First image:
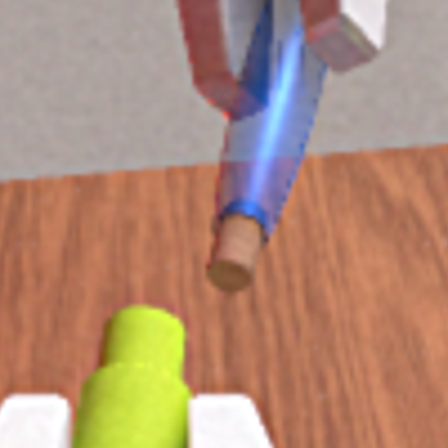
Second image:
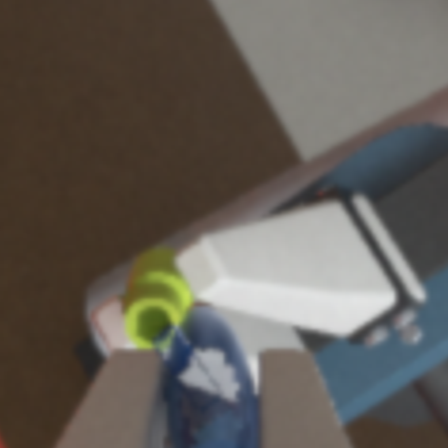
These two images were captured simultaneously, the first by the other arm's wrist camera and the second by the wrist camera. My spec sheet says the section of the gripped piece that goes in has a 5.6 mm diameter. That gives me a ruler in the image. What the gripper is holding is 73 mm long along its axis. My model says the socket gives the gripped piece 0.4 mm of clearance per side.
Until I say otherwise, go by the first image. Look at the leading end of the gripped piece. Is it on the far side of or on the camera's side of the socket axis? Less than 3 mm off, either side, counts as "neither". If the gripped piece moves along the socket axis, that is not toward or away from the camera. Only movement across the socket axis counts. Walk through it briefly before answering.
The first image: tip at [228, 276], socket at [144, 332]
The second image: tip at [201, 317], socket at [152, 325]
Let g be the gap along the axis, d the offset away from the first image's camera, and s the offset to the right in the first image
s ≈ 9.1 mm
In the first image it looks 7.7 mm out along the axis: 0.8 g - 0.6 d + 0.02 s = 7.7
In the second image it looks 7.3 mm across the axis (right is positive): -0.8 d + 0.6 s = 7.3
Solving: g = 7.7 mm, d = -2.3 mm
Answer: neither
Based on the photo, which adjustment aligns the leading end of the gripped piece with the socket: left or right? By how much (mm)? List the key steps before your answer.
Tip at [228, 276], socket at [144, 332]
Gap along the axis ≈ 7.8 mm
Pushed straight in, it lands at [224, 329]
Its miss has a component of 79.6 px right
Scale that way ≈ 8.72 px/mm
Offset = 79.6 / 8.72 = 9.1 mm
Answer: 9.1 mm left
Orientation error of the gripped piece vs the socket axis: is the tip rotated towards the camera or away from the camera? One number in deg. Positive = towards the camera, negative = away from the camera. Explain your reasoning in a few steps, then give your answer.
Tip at [228, 276]
50 mm back along its center line: [294, 31]
If it were straight, that would be at [248, 6]
The difference has a component of 17.0 px away from the camera
At about 5.31 px/mm, that's 17.0 / 5.31 = 3.2 mm
Its tail end leans asin(3.2 / 50) = 4° that way, so its tip points towards the camera
Answer: +4
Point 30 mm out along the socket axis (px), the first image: [167, 148]
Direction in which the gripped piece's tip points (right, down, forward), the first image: [-0.22, 0.61, -0.76]
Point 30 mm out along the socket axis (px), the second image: [135, 400]
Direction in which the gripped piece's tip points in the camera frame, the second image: [-0.04, 0.00, 1.00]
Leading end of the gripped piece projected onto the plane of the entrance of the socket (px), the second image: [203, 301]
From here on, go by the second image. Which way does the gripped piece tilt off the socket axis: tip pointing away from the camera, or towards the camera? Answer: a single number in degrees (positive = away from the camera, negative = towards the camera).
+9
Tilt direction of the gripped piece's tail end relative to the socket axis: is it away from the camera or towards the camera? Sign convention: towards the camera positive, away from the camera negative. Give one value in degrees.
+9
